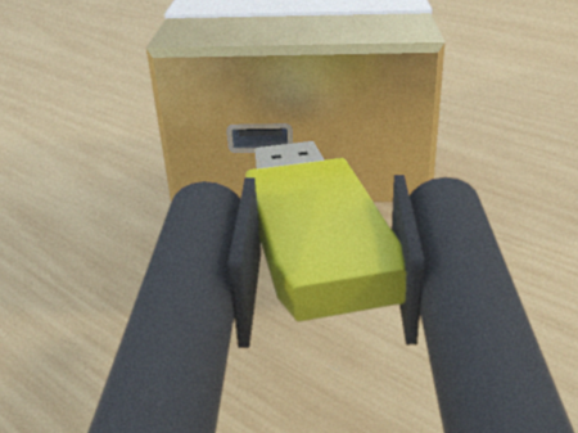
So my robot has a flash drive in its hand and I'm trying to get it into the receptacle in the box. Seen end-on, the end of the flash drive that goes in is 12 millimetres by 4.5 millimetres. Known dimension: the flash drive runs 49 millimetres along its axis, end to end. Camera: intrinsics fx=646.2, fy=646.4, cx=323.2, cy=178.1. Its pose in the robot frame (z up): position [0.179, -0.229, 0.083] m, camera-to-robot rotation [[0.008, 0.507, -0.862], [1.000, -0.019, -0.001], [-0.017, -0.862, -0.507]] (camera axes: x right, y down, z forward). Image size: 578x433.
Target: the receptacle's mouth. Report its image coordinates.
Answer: [260, 138]
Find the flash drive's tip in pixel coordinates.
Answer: [284, 154]
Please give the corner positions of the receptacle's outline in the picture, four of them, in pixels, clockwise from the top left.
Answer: [231, 128], [287, 127], [288, 147], [233, 148]
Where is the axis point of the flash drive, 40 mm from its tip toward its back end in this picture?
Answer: [334, 260]
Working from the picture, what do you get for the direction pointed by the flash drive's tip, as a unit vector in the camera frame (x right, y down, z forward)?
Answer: [-0.24, -0.43, 0.87]
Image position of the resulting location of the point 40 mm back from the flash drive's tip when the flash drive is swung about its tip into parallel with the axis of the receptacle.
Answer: [273, 281]
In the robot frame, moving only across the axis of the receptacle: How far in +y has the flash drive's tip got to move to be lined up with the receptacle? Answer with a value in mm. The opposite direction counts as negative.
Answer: -6.2
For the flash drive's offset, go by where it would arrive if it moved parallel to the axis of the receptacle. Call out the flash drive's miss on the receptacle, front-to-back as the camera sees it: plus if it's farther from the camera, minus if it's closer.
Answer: -4.0 mm
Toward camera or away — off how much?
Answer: 4.0 mm toward the camera.
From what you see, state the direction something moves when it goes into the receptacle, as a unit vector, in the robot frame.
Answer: [-1.00, 0.00, 0.00]
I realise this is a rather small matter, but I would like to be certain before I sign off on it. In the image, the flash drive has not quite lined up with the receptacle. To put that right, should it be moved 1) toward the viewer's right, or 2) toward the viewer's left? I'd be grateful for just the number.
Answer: 2
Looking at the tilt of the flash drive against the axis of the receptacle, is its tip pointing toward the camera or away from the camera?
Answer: Away
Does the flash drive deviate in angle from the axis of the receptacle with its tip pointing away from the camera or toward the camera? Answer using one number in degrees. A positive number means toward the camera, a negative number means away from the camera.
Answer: -6
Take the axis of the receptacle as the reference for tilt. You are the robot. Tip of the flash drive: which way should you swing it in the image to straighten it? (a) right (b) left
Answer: a
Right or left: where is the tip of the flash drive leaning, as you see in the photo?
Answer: left
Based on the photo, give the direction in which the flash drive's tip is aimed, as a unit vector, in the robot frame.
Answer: [-0.97, -0.23, -0.07]
